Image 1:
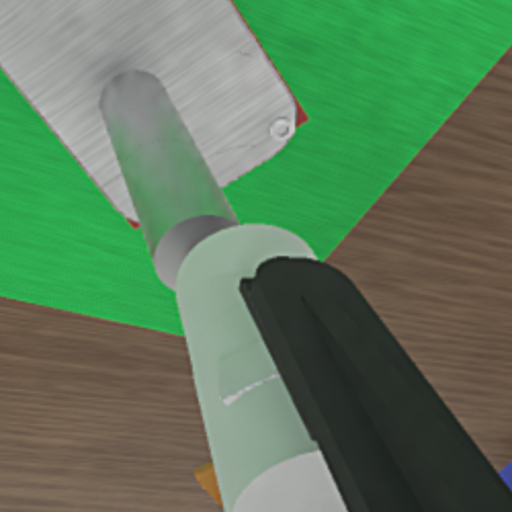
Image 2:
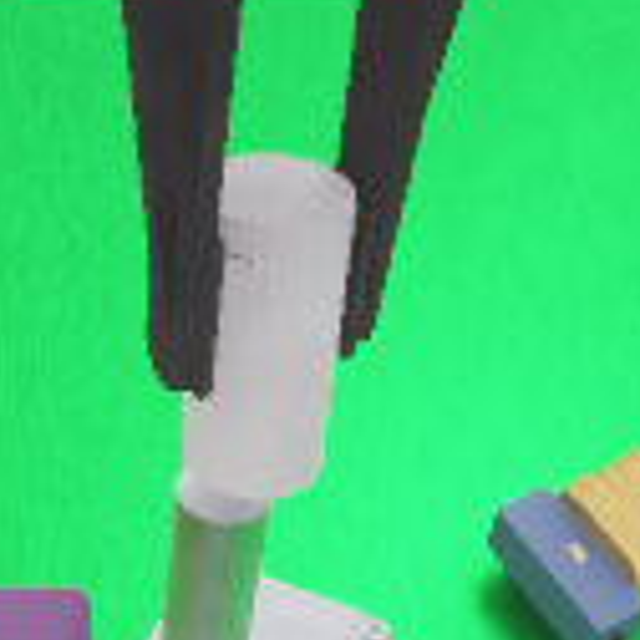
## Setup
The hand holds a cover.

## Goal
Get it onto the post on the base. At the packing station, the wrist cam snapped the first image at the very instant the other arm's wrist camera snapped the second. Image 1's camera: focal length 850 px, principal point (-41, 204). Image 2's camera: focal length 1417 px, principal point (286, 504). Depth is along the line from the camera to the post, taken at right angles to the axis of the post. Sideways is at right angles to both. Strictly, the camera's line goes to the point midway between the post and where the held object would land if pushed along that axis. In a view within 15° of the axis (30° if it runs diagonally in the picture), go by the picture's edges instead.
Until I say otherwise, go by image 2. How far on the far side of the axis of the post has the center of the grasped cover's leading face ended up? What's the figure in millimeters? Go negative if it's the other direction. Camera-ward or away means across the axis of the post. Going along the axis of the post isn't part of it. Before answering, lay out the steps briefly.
Image 2: leading end at (252, 457), post at (224, 490)
Image 1: leading end at (246, 282), post at (201, 256)
Let g be the gap along the axis, d the offset away from image 2's camera, and s the offset to the right in image 2
s ≈ 3.3 mm
In image 2 it looks 5.1 mm out along the axis: 0.74 g + 0.67 d - 0.01 s = 5.1
In image 1 it looks 5.7 mm out along the axis: 0.58 g - 0.72 d - 0.38 s = 5.7
Solving: g = 9.1 mm, d = -2.4 mm
=> -2.4
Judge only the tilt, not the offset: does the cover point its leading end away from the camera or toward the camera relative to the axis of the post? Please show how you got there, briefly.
Leading end at (252, 457)
30 mm back along its center line: (269, 268)
If it were straight, that would be at (279, 277)
The difference has a component of 8.2 px away from the camera
At about 4.38 px/mm, that's 8.2 / 4.38 = 1.9 mm
Its rear end leans asin(1.9 / 30) = 4° that way, so its leading end points toward the camera
=> toward
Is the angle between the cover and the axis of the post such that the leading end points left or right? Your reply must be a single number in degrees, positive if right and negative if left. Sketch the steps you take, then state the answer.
Leading end at (252, 457)
30 mm back along its center line: (269, 268)
If it were straight, that would be at (279, 277)
The difference has a component of 11.0 px left
At about 7.93 px/mm, that's 11.0 / 7.93 = 1.4 mm
Its rear end leans asin(1.4 / 30) = 3° that way, so its leading end points right
=> 3
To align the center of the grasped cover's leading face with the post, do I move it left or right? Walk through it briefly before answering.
Leading end at (252, 457), post at (224, 490)
Gap along the axis ≈ 9.0 mm
Pushed straight on, it lands at (245, 504)
Its miss has a component of 22.8 px right
Scale that way ≈ 6.92 px/mm
Offset = 22.8 / 6.92 = 3.3 mm
=> left
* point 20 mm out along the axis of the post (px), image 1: (239, 340)
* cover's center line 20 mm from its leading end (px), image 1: (281, 378)
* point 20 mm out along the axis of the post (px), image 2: (238, 382)
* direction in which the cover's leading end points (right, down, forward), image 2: [-0.09, 0.78, 0.62]
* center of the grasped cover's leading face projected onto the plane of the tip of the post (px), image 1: (228, 248)
